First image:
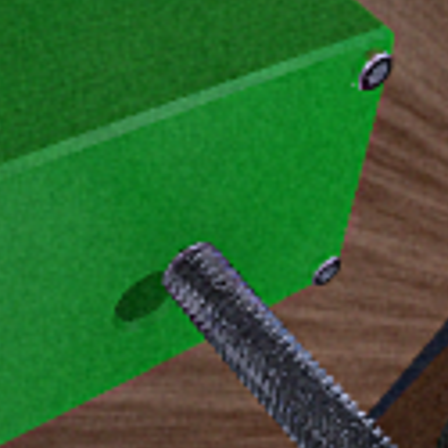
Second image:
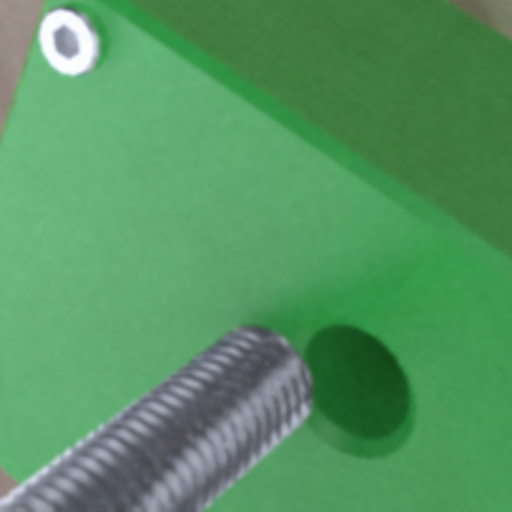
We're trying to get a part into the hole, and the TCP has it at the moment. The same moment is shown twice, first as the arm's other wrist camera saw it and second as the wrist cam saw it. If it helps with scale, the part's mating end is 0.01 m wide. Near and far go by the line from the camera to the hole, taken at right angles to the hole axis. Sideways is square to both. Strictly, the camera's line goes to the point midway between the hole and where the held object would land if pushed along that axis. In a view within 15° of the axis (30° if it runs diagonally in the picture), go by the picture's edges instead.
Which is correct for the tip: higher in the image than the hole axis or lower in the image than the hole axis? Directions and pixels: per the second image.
Higher
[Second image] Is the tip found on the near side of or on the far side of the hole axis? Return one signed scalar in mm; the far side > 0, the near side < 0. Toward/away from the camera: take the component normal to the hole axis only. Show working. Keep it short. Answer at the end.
The second image: tip at [266, 375], hole at [348, 387]
The first image: tip at [188, 265], hole at [148, 301]
Let g be the gap along the axis, d the offset away from the second image's camera, and s the offset downward in the second image
s ≈ -5.0 mm
In the second image it looks 4.8 mm out along the axis: 0.64 g + 0.77 d + 0.02 s = 4.8
In the first image it looks -0.5 mm out along the axis: 0.86 g - 0.38 d - 0.34 s = -0.5
Solving: g = 0.2 mm, d = 6.2 mm
Answer: +6.2
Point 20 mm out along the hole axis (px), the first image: [229, 402]
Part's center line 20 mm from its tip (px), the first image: [271, 363]
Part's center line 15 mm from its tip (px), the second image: [170, 453]
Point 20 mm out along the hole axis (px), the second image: [221, 499]
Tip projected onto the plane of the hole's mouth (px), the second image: [267, 374]
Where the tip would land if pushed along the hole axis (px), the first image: [188, 264]
